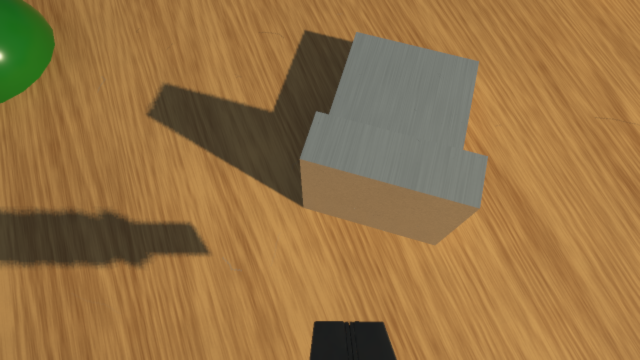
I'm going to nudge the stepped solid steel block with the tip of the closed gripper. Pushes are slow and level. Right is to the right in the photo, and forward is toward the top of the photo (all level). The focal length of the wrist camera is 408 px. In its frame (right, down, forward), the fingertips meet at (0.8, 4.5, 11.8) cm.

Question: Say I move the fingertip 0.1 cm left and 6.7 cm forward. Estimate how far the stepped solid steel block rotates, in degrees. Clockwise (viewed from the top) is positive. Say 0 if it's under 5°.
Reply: 15

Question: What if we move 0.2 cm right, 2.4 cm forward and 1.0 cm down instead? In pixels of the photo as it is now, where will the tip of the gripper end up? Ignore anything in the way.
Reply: (351, 258)

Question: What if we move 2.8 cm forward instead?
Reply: (346, 242)

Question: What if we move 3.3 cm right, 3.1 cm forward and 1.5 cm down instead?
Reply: (437, 243)

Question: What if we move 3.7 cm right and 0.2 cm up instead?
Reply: (476, 335)

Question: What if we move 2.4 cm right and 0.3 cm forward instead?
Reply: (428, 325)

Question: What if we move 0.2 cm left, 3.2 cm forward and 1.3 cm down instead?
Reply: (337, 238)

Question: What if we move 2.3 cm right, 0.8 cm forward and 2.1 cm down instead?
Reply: (409, 313)

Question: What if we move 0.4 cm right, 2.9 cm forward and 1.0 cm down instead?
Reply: (354, 246)
